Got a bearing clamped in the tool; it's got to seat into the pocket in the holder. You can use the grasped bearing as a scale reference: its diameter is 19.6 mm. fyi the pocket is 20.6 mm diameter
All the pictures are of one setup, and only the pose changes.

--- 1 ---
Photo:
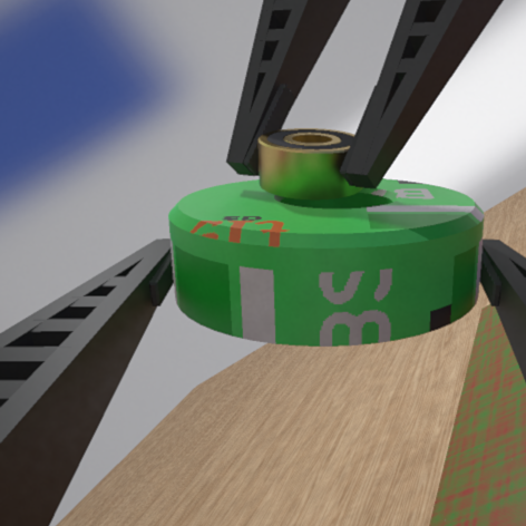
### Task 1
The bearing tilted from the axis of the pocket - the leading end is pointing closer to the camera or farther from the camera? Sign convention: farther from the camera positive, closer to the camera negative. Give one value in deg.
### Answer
7
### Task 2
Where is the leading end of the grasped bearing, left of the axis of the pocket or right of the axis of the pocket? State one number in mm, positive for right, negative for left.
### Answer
-4.6
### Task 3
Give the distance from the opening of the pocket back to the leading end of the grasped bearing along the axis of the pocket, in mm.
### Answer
1.4

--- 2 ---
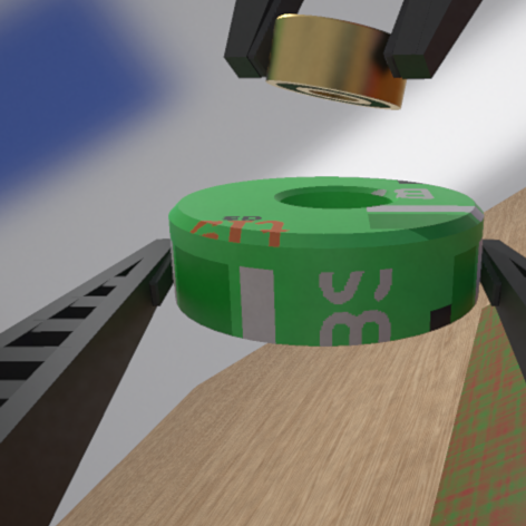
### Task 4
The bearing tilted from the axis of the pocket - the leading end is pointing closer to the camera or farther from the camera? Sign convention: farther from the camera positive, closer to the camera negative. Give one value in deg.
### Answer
-6
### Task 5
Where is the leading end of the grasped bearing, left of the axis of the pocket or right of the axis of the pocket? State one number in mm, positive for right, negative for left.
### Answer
-0.4
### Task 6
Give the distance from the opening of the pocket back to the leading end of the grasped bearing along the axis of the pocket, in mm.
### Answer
17.9

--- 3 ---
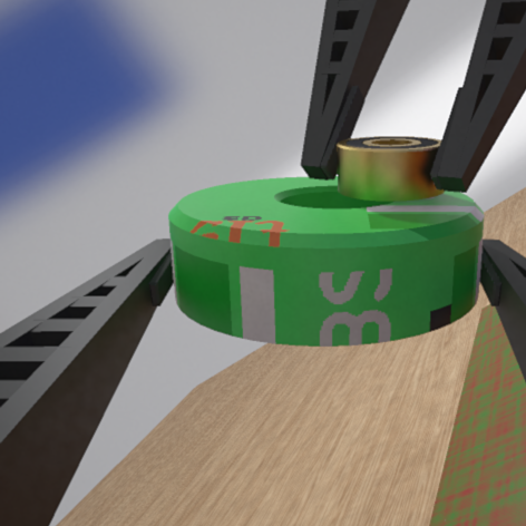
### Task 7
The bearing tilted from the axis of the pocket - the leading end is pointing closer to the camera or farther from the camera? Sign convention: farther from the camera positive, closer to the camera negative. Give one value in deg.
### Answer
2
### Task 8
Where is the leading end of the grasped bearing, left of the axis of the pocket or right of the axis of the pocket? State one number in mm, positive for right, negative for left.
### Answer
9.9
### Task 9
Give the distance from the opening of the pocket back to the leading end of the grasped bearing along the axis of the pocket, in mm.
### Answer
1.1

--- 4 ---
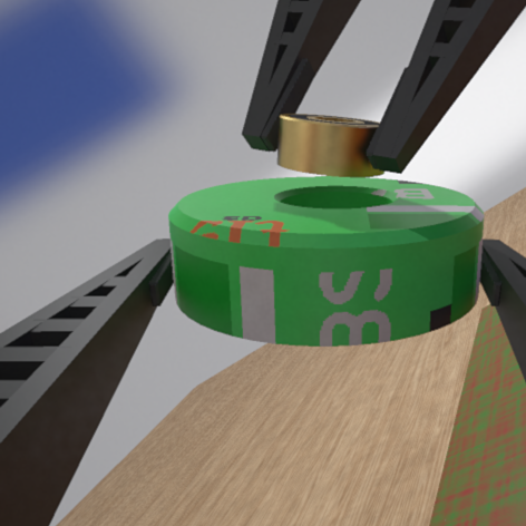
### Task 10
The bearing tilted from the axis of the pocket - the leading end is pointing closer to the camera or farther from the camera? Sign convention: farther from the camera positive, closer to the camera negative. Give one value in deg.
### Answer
1
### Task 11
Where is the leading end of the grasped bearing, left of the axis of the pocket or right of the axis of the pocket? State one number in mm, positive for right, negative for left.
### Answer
-1.0
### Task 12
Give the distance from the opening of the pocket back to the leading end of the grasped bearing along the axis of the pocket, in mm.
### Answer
5.0

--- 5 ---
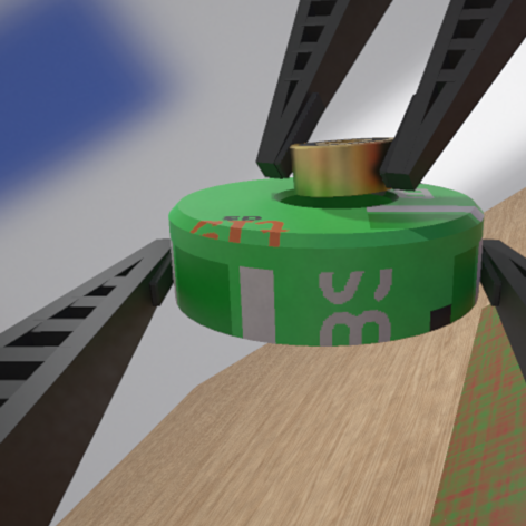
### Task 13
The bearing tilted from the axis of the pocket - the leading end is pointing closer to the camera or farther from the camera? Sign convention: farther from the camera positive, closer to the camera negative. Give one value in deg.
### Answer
-2
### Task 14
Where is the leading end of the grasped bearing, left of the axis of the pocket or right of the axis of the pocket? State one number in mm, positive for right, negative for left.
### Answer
1.9
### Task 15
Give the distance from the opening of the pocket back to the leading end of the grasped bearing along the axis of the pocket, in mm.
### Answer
1.0

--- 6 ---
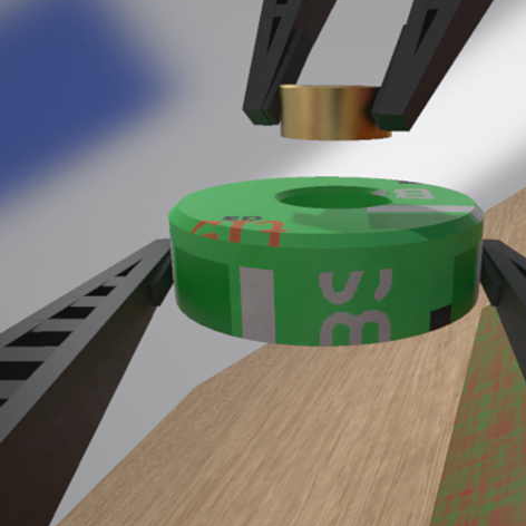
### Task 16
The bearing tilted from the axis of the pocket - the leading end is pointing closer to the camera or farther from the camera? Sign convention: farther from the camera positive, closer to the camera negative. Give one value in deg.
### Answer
0
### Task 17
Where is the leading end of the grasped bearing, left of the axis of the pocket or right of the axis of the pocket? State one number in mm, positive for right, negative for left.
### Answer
0.0
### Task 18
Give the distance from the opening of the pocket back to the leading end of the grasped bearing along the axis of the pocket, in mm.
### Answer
10.8

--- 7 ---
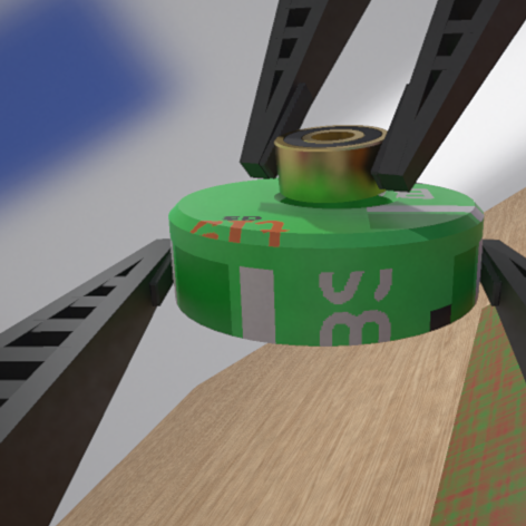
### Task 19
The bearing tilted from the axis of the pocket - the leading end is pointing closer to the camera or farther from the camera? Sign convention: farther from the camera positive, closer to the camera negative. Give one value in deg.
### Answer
7
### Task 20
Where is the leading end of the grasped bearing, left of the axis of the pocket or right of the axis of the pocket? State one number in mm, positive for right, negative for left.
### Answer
-0.1
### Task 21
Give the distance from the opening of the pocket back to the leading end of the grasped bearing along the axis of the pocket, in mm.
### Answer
2.8

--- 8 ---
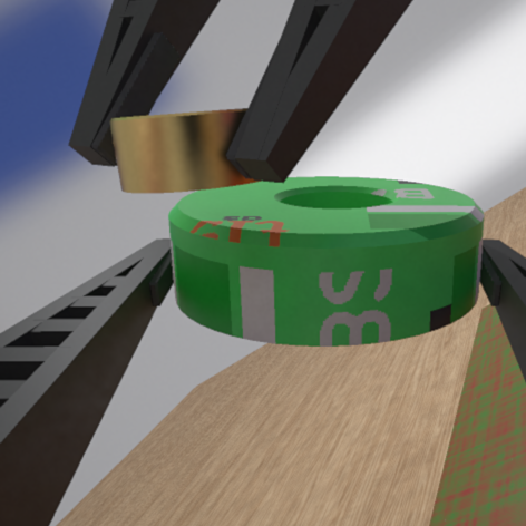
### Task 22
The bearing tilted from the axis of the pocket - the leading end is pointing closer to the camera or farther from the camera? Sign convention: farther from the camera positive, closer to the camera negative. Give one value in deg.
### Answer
-3
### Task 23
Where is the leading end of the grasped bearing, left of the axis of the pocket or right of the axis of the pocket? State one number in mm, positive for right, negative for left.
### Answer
-19.7
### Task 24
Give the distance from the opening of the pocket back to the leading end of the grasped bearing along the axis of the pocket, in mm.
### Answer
7.6
